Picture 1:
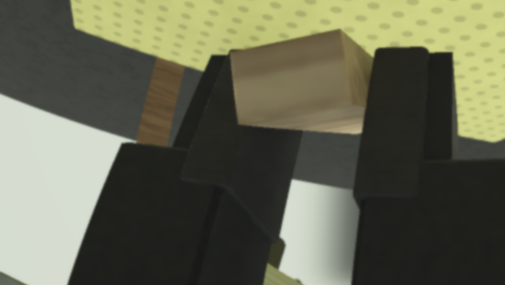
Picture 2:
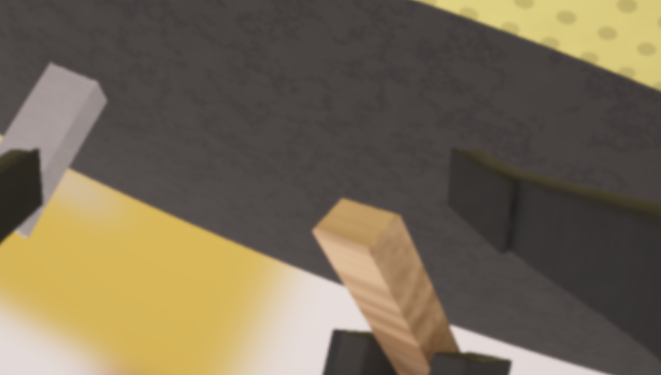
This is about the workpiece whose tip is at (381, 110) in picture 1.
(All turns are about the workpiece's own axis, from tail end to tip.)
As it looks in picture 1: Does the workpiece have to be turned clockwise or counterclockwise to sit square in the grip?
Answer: Clockwise
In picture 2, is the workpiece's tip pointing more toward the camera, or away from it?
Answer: Toward
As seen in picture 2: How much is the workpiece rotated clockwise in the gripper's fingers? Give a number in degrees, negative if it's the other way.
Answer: 10.8
